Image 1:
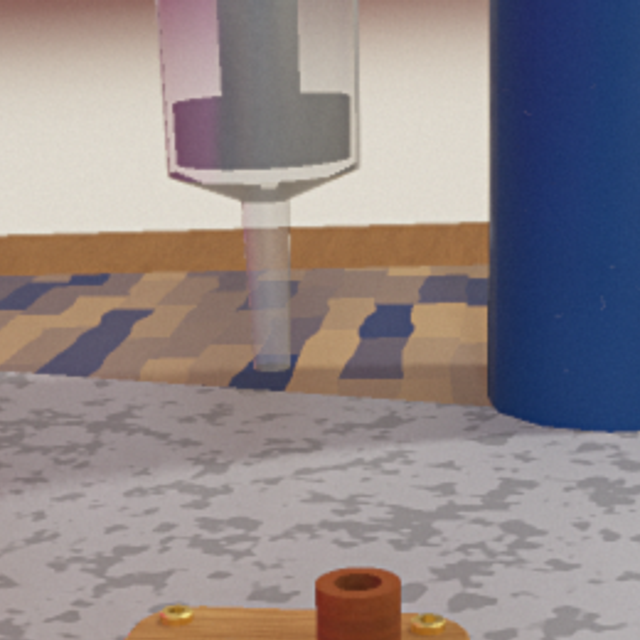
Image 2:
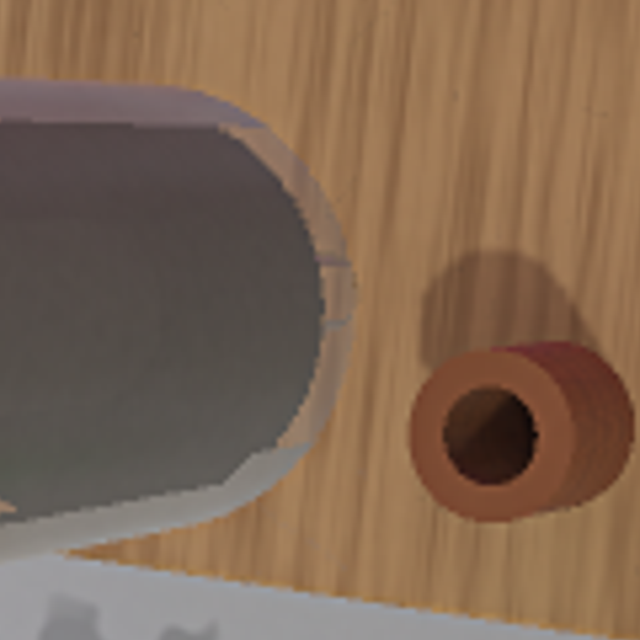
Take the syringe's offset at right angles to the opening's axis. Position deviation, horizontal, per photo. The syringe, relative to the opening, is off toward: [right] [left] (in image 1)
Left
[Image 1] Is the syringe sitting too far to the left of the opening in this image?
Yes
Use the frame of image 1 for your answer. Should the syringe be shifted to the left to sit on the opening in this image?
No
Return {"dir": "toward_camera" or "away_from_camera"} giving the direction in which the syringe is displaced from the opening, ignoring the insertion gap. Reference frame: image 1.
{"dir": "away_from_camera"}
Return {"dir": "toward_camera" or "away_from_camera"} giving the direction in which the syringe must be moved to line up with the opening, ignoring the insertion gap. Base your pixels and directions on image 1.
{"dir": "toward_camera"}
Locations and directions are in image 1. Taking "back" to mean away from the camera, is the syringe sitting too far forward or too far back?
too far back
